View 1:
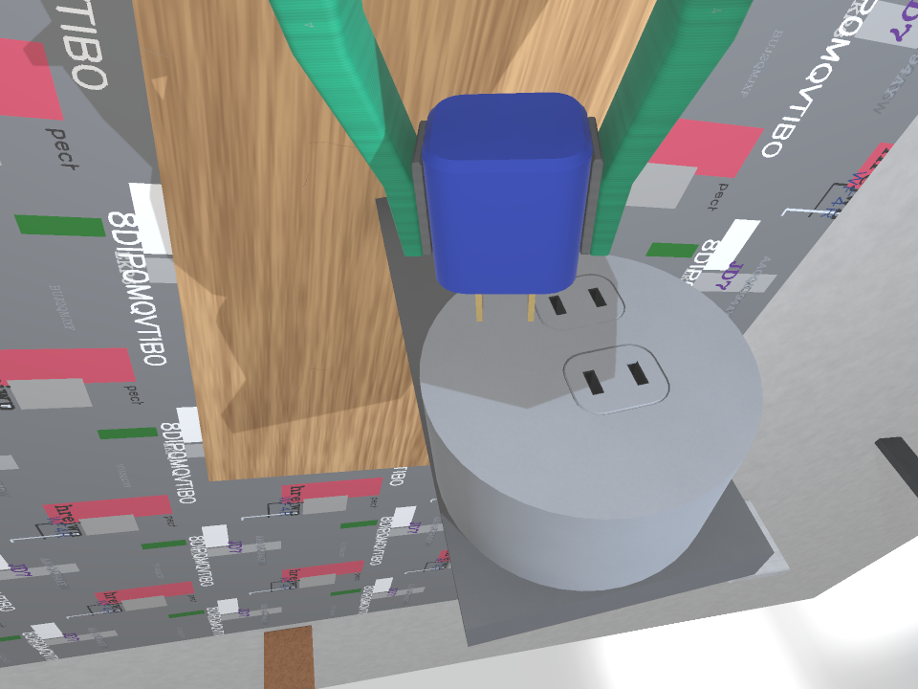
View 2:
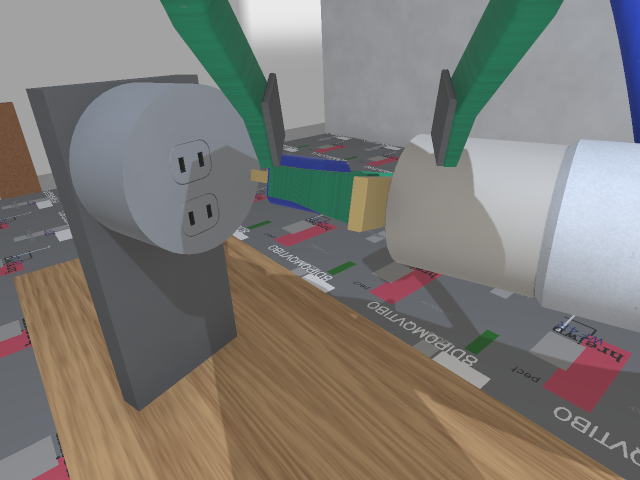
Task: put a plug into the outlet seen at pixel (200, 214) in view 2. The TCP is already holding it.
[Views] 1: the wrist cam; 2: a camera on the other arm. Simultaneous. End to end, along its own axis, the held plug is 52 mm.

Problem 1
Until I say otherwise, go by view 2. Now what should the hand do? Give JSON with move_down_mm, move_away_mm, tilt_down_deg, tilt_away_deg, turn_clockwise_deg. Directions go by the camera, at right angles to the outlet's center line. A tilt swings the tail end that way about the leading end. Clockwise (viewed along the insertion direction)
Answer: {"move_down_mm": 29.3, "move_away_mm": -16.8, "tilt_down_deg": 0, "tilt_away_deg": 0, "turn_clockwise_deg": -15}
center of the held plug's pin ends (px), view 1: [505, 313]
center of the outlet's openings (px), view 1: [577, 301]
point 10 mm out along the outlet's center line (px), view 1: [580, 277]
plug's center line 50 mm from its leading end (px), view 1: [506, 131]
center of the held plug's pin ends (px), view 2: [259, 174]
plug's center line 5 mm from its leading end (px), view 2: [265, 175]
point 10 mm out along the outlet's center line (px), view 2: [212, 217]
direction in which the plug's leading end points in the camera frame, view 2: [-0.83, -0.19, 0.53]
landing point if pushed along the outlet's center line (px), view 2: [232, 170]
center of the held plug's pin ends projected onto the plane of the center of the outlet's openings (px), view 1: [504, 366]

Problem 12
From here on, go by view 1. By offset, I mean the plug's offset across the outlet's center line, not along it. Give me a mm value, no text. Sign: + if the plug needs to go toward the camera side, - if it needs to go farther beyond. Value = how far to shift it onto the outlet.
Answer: -27.5

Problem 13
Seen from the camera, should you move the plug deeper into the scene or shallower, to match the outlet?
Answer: Deeper
